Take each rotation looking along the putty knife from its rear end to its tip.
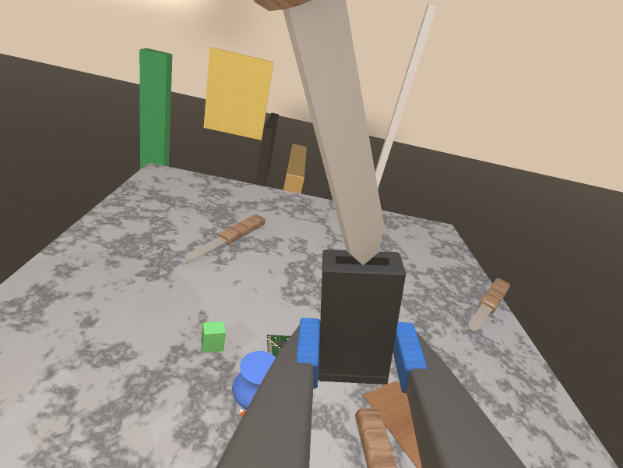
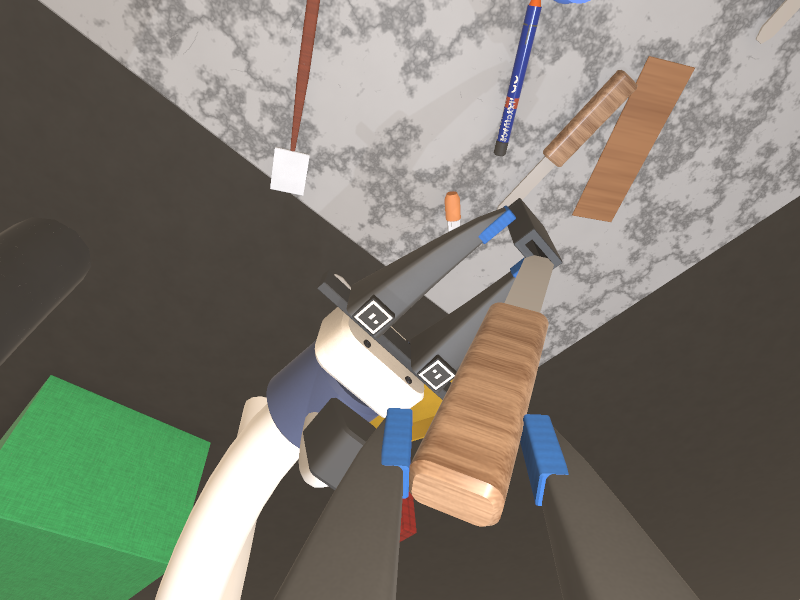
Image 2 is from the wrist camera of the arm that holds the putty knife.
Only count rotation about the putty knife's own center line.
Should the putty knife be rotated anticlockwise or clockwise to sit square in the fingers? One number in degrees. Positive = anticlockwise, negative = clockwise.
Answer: +6

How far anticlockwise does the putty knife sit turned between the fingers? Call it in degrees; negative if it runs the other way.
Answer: -6
